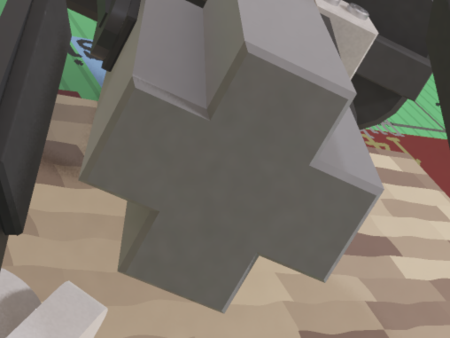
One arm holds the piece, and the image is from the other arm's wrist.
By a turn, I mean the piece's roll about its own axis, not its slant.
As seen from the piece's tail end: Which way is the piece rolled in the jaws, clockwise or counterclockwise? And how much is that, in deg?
0°
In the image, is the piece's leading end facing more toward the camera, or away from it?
Toward
